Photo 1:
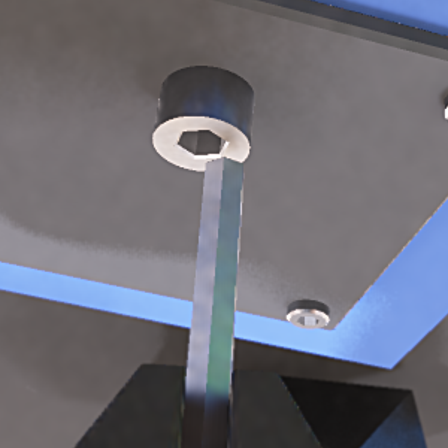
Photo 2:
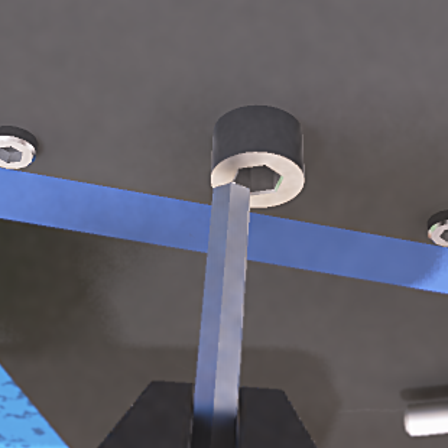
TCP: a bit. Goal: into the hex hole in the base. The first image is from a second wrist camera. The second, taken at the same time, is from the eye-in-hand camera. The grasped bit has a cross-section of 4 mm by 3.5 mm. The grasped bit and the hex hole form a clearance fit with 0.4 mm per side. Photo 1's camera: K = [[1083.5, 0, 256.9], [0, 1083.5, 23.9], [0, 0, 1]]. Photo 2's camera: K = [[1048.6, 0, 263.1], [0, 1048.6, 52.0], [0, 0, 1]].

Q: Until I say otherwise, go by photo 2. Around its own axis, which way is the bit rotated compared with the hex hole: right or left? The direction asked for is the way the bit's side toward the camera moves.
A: Left
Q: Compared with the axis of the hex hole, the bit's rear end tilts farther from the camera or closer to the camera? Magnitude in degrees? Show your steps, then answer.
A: If it were straight, the bit would be seen about 55° from end-on
It's seen about 56° from end-on
Its rear end leans 56 - 55 = 1° farther from the camera, so its leading end points closer to the camera
So: 1 degree farther
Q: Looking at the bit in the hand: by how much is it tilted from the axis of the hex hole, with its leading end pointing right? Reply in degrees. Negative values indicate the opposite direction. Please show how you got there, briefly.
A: Leading end at [232, 192]
20 mm back along its center line: [216, 391]
If it were straight, that would be at [225, 389]
The difference has a component of 8.6 px left
At about 11.95 px/mm, that's 8.6 / 11.95 = 0.7 mm
Its rear end leans asin(0.7 / 20) = 2° that way, so its leading end points right
So: 2
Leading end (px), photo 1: [225, 167]
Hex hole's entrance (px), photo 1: [201, 144]
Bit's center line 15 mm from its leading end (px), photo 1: [213, 315]
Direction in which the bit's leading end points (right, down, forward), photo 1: [0.04, -0.75, 0.66]
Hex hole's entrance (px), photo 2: [257, 180]
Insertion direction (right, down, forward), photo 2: [0.01, -0.73, 0.68]
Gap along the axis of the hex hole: 1.9 mm
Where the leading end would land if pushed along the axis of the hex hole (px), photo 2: [232, 176]
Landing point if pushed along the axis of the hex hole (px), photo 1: [227, 150]
